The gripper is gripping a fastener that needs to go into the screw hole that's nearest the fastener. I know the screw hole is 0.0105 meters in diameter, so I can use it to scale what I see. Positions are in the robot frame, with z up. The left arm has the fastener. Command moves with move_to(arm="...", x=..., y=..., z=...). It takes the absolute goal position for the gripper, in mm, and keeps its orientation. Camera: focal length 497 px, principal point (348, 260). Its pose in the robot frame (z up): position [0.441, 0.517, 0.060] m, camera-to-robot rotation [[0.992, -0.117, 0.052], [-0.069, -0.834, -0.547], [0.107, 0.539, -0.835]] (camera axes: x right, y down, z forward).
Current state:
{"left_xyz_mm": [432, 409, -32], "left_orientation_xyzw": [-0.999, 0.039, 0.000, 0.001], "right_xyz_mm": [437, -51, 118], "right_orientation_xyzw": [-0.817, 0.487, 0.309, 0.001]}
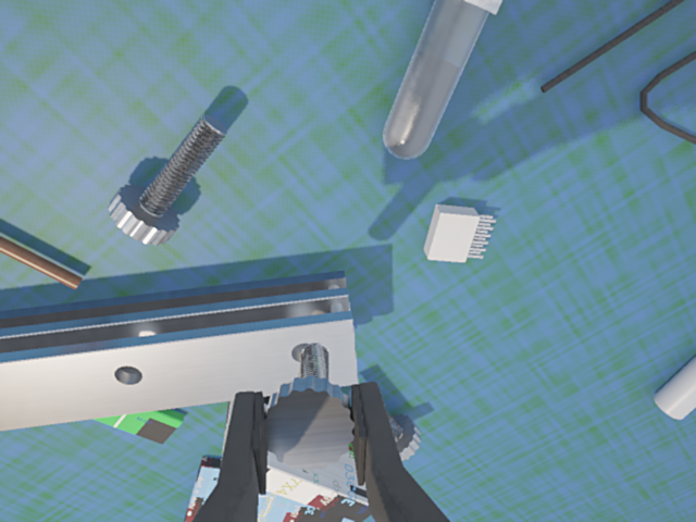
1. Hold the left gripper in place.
move_to(arm="left", x=432, y=409, z=-32)

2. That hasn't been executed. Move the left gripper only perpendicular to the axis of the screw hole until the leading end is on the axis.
move_to(arm="left", x=427, y=395, z=-32)
